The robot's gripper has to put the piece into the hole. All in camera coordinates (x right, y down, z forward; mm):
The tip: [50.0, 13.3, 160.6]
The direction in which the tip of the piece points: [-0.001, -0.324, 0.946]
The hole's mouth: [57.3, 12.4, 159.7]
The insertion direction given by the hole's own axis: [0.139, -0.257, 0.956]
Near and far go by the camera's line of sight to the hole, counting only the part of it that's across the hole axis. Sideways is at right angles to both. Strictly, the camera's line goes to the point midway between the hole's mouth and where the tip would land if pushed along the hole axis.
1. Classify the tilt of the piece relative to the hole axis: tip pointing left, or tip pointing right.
Left
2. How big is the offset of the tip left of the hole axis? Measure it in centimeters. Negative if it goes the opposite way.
0.68
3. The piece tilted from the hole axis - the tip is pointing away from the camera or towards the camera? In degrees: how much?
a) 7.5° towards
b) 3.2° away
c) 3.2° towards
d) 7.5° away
a
